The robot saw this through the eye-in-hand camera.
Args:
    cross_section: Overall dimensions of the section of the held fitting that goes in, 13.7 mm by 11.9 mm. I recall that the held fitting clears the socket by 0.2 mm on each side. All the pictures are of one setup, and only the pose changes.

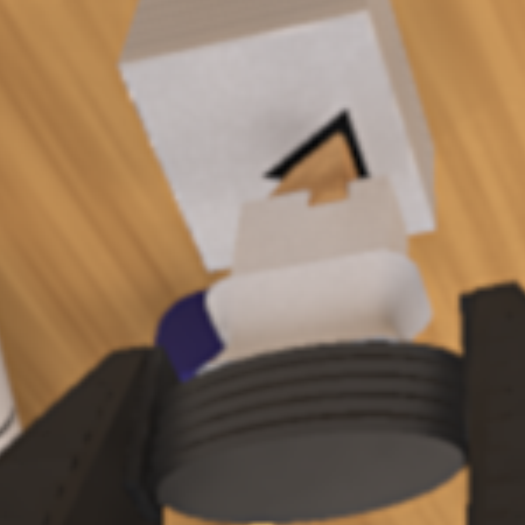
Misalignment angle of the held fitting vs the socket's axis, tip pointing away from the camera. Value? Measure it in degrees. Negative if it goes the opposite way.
0
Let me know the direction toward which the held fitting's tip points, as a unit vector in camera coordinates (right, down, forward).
[0.01, -0.49, 0.87]

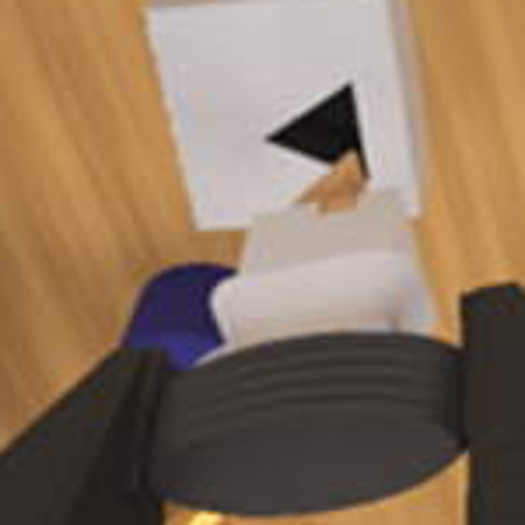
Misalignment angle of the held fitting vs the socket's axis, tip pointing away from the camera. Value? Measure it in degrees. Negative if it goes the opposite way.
+1
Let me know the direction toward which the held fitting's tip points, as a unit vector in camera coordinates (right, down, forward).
[0.05, -0.40, 0.91]

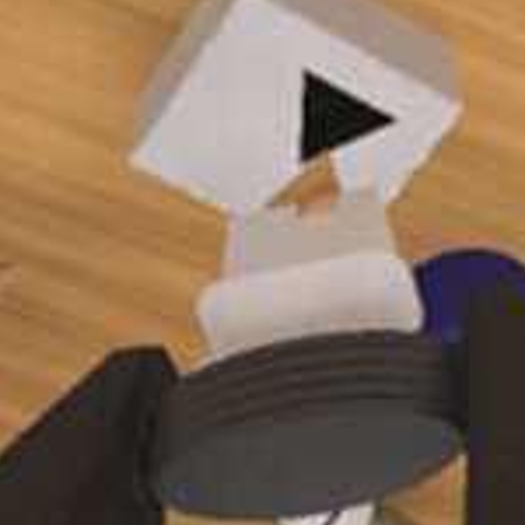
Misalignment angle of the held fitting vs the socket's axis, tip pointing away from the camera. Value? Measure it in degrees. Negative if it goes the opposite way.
+1
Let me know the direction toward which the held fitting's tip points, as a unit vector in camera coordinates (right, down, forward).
[-0.03, -0.41, 0.91]

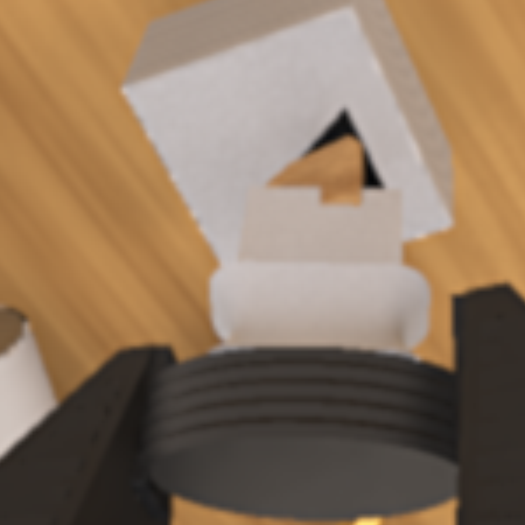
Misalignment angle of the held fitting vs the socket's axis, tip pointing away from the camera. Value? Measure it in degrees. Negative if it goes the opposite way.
-5
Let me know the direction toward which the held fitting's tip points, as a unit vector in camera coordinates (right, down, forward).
[0.01, -0.49, 0.87]

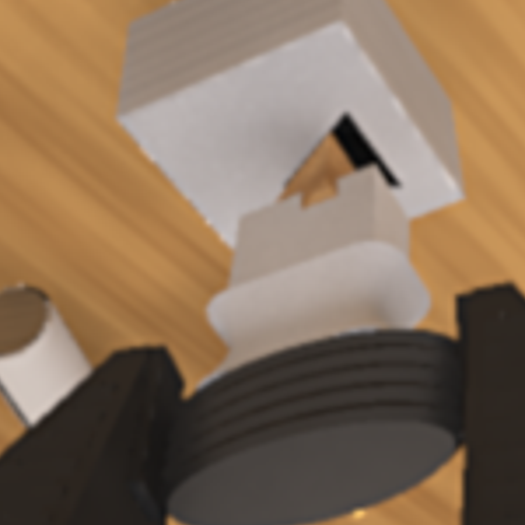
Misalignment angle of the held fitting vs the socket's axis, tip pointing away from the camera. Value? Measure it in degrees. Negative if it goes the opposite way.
+8
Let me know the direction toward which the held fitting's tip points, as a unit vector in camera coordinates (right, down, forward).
[0.01, -0.49, 0.87]
